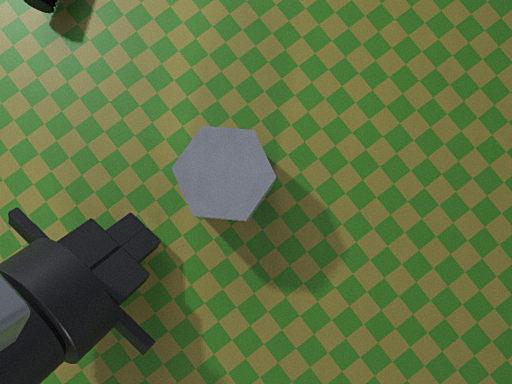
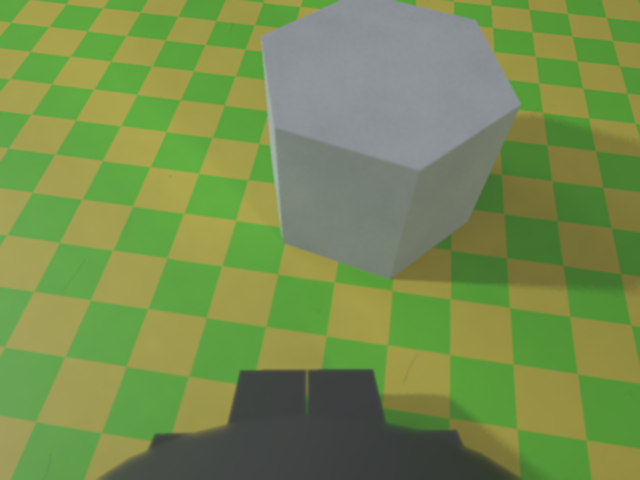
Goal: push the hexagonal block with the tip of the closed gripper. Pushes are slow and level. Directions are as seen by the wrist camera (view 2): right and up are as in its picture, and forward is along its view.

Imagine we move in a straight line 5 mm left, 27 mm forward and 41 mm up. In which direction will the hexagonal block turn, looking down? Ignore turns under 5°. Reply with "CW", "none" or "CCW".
CW
